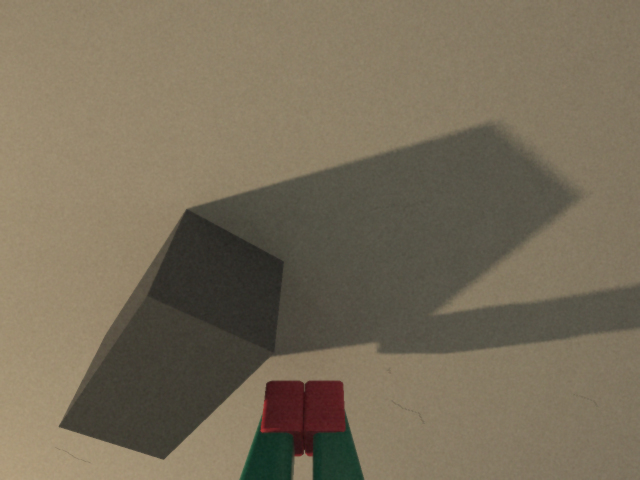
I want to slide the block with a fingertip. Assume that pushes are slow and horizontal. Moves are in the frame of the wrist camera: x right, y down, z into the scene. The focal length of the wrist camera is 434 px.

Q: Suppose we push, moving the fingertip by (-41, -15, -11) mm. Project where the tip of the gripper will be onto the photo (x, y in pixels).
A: (145, 352)

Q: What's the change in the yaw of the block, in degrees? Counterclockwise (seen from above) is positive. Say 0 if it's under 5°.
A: -48

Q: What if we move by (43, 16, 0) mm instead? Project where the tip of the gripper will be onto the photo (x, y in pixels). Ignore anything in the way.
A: (458, 452)

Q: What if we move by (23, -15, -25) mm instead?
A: (404, 365)

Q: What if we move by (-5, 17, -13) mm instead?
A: (282, 478)
